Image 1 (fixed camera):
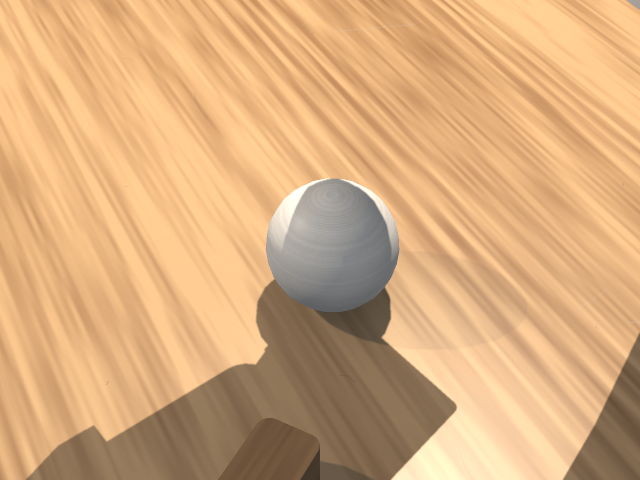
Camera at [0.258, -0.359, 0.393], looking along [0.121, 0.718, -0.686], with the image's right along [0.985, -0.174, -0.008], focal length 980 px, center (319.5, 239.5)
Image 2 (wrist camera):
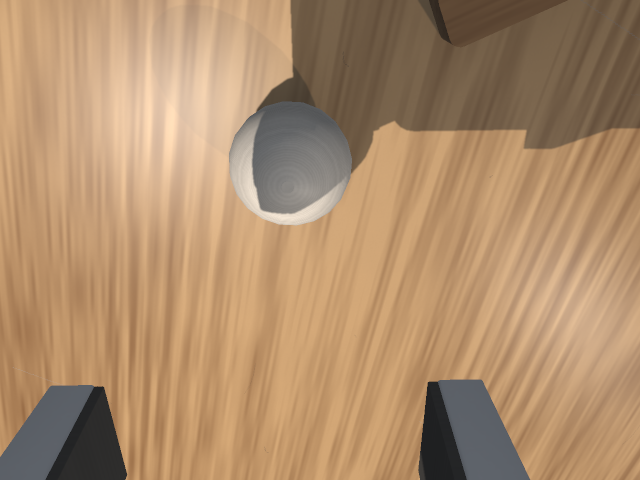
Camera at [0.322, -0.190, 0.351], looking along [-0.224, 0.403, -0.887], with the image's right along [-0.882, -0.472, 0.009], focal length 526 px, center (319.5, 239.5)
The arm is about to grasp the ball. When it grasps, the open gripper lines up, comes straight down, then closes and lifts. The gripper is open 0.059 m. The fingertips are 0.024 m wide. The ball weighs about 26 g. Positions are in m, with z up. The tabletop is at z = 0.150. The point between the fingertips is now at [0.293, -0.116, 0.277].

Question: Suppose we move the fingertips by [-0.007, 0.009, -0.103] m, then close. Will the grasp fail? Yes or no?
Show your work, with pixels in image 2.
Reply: Open fingertips: [217, 239] and [374, 236]
Their height above the table: 0.025 m
Way in: clear.
The fingers overlap it by 0.011 m from their tips.
They meet a corner or a slope.
That's too steep for friction to hold.
Answer: Yes

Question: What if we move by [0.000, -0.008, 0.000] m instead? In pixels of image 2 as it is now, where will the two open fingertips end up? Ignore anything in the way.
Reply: [129, 405] and [444, 401]
